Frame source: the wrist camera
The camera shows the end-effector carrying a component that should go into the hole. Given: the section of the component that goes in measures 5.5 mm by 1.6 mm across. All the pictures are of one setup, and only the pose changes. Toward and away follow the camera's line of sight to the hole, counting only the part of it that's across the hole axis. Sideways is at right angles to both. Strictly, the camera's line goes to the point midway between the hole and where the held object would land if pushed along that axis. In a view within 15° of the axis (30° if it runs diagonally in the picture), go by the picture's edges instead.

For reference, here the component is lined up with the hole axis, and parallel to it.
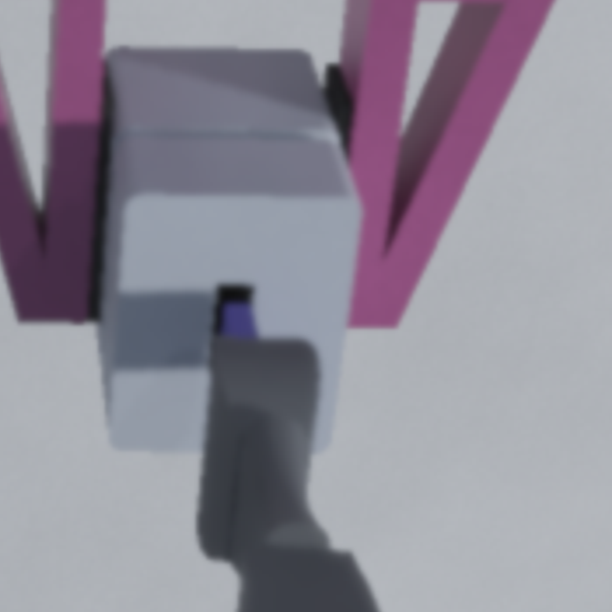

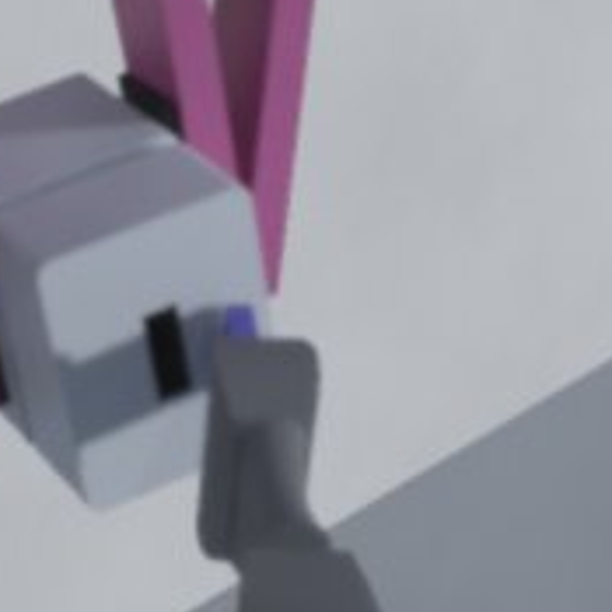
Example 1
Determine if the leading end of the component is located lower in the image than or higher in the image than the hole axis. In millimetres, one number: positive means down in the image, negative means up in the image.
-3.1

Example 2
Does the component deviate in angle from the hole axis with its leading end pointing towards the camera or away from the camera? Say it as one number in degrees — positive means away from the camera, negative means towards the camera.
13

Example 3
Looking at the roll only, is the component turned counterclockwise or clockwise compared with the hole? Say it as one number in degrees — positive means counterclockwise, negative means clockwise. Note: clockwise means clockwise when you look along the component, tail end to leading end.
-14
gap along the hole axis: 0.6 mm

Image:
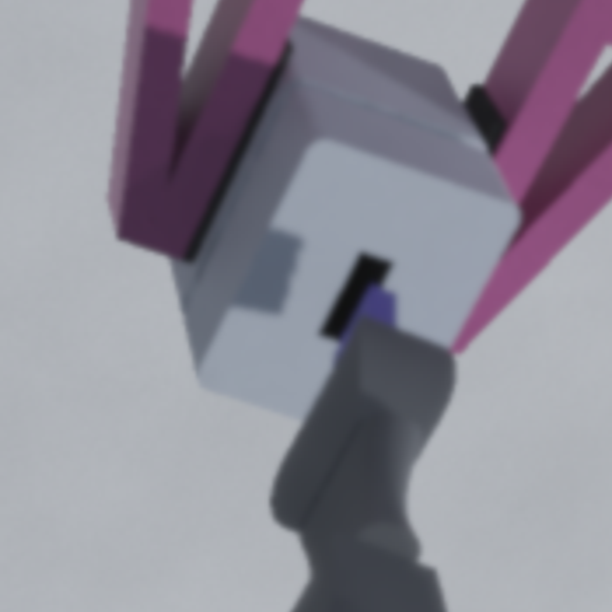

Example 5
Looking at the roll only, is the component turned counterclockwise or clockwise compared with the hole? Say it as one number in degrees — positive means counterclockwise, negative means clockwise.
1
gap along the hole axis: 3.8 mm
